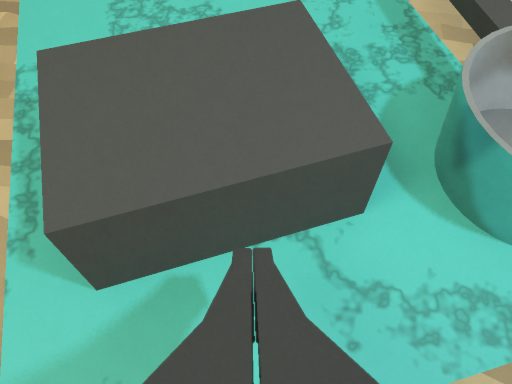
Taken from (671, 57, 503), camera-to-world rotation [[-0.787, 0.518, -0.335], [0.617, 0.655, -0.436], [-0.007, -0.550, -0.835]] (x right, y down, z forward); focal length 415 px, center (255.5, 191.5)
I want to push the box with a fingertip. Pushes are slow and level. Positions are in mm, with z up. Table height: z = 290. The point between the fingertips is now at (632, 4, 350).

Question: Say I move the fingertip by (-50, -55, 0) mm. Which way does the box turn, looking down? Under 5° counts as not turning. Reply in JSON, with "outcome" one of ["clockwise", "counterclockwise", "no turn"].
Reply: {"outcome": "counterclockwise"}

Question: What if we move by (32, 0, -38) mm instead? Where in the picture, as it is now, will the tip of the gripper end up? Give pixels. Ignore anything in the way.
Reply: (197, 343)

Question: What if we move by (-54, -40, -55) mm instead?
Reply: (285, 201)
